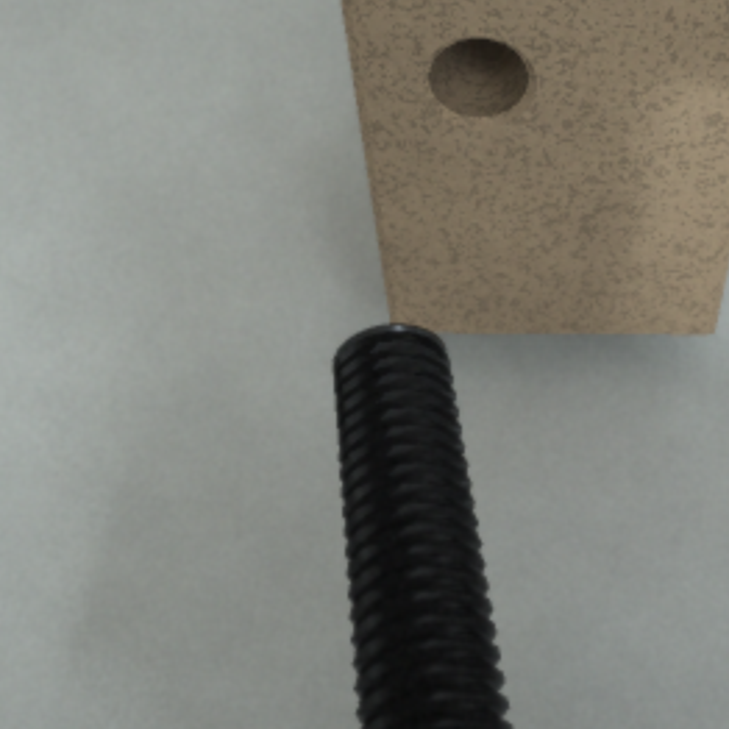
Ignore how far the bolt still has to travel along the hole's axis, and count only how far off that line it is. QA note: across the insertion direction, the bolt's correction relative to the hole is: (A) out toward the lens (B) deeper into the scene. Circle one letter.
A
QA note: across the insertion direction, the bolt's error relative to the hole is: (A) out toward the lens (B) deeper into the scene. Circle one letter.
B
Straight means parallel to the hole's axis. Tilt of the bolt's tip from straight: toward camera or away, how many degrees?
Away, 2°
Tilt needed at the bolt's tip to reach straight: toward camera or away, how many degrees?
Toward, 2°
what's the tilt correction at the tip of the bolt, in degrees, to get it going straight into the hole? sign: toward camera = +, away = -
+2°
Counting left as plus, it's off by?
6.2 mm
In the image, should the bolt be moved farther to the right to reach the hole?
Yes
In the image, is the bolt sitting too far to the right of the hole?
No
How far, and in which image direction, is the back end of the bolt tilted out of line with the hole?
11° to the right
